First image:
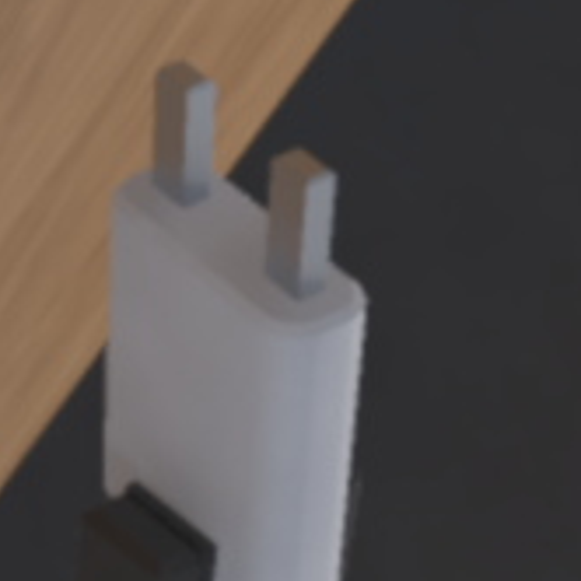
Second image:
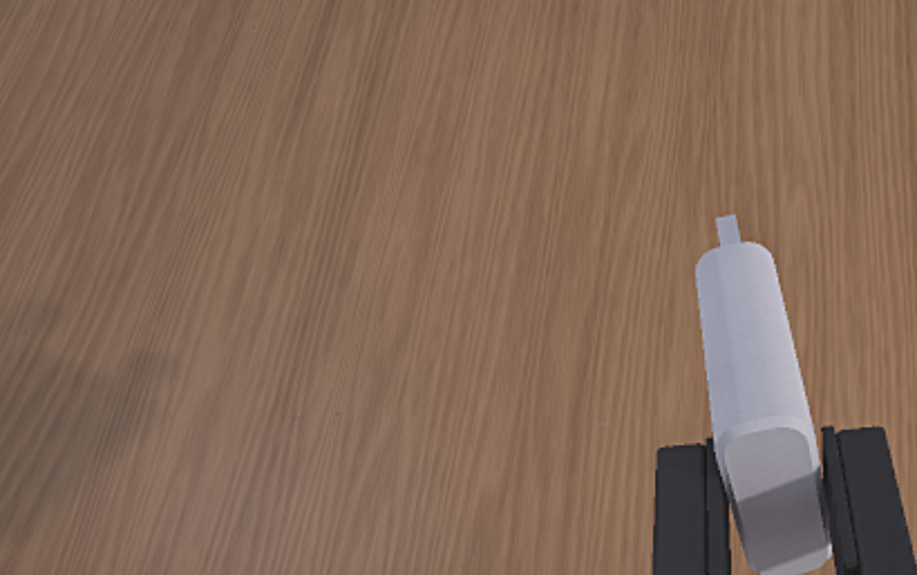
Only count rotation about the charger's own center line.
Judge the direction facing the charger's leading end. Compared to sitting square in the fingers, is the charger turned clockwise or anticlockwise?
clockwise
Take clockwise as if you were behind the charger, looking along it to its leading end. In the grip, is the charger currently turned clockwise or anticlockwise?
anticlockwise
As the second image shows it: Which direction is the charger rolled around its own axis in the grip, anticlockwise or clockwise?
anticlockwise
